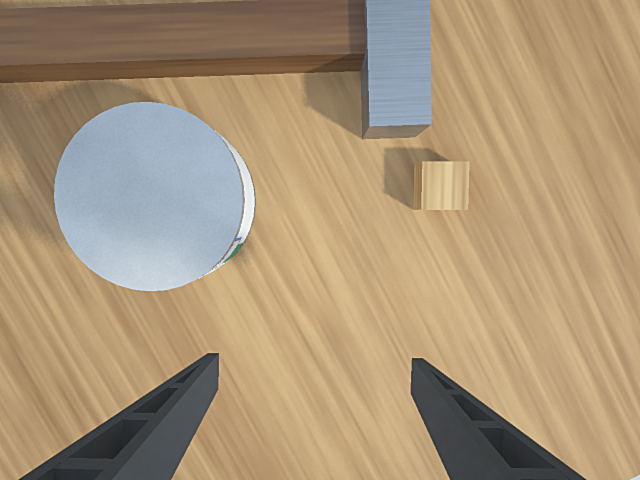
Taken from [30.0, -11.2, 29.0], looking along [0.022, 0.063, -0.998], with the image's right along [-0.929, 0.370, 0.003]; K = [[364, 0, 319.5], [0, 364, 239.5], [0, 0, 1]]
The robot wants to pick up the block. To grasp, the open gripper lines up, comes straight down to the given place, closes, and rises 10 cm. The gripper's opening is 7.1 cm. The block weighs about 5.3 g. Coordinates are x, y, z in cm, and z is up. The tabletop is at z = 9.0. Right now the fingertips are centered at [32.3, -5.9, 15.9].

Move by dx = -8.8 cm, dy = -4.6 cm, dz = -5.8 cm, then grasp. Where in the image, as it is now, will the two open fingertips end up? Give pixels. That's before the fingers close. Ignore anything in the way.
[372, 181] and [509, 185]

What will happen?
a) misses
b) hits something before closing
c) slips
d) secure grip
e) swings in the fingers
d

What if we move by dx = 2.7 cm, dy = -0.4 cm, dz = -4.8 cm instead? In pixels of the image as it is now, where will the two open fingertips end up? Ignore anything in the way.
[192, 342] and [333, 345]

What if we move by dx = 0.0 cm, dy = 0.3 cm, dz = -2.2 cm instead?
[235, 355] and [400, 359]

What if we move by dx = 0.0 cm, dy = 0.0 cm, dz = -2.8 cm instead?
[236, 343] and [394, 347]

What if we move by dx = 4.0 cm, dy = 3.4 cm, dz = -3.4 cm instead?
[188, 436] and [338, 440]
